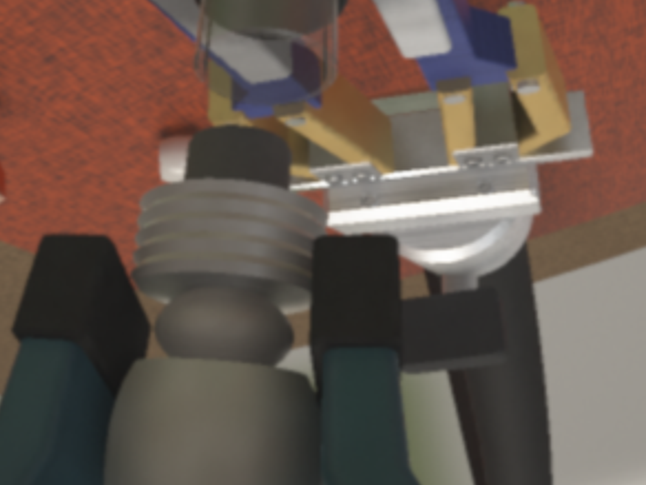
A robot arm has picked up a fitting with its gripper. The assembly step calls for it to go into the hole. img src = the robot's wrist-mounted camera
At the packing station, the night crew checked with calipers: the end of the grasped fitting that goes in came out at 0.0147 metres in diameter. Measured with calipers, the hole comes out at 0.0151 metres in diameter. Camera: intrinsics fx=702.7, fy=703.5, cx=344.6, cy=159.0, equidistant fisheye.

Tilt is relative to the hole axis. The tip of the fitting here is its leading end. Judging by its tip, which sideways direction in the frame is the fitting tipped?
Right
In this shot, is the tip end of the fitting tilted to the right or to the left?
It's tilted to the right.
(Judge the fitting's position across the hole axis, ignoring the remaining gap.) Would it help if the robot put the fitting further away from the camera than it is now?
No
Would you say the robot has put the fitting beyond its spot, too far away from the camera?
Yes
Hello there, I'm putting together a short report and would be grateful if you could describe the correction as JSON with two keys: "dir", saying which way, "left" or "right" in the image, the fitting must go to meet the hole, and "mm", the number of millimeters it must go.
{"dir": "right", "mm": 2.6}
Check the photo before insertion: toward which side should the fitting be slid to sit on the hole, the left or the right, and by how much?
The right, 2.6 mm
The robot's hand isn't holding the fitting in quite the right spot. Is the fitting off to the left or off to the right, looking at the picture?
It's off to the left.
